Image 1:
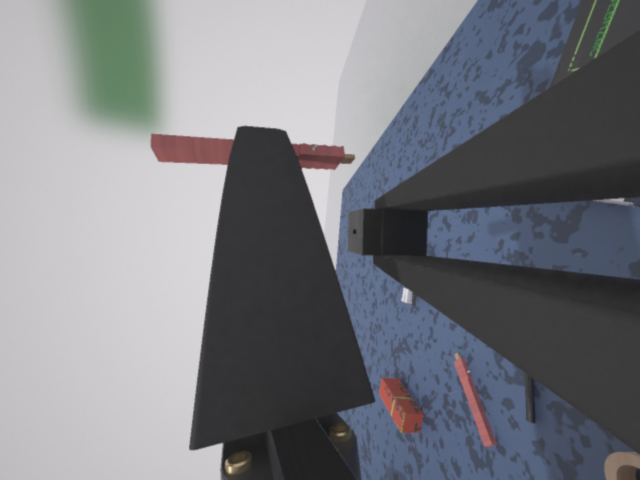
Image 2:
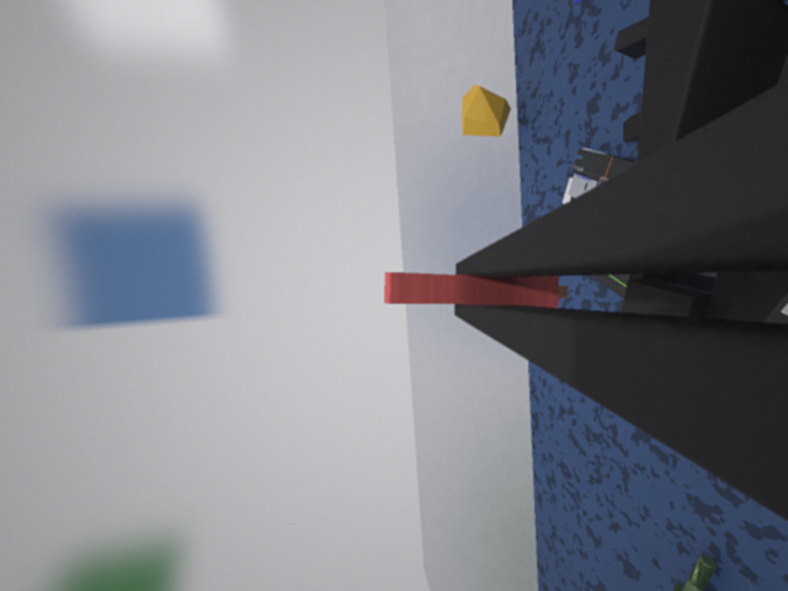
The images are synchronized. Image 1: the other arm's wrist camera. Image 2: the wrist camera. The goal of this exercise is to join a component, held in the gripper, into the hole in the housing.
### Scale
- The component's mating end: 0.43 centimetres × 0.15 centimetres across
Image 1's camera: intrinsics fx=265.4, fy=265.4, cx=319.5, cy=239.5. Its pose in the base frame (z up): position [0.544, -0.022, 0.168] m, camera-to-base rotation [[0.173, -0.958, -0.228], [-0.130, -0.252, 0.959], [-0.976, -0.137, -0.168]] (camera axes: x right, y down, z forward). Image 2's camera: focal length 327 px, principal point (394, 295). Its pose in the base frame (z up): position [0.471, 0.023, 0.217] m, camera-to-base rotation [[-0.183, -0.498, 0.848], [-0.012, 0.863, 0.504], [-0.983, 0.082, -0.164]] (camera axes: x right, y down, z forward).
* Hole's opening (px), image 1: (354, 231)
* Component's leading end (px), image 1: (352, 159)
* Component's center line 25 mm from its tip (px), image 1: (284, 155)
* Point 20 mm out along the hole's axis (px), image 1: (300, 230)
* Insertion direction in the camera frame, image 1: [0.99, 0.02, 0.16]
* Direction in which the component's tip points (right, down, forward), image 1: [0.95, -0.04, 0.31]
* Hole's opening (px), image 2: (649, 322)
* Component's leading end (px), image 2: (565, 292)
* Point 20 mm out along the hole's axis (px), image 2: (588, 334)
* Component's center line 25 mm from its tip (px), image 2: (504, 290)
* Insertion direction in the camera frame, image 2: [0.95, -0.12, 0.27]
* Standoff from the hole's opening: 0.0018 m
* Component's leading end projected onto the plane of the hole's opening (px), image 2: (570, 291)
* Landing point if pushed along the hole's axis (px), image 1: (357, 159)
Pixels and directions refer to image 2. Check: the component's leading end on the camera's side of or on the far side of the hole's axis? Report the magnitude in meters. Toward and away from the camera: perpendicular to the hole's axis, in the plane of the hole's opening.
0.0229 m to the far side
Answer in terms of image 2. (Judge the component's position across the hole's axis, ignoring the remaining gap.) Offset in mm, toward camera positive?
-22.9 mm
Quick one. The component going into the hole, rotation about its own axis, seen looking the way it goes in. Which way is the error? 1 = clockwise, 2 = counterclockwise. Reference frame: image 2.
2
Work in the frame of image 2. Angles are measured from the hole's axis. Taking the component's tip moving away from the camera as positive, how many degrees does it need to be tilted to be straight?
-7°
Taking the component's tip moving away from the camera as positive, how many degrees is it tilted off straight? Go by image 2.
7°
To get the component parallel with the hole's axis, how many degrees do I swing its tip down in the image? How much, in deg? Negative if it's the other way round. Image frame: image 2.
-7
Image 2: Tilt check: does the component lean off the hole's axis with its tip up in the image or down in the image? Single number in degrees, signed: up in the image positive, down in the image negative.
-7
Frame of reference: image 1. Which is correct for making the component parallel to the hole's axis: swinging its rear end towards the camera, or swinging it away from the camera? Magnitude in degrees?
9° away
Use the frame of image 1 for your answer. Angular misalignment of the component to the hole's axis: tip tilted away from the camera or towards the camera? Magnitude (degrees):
9° away
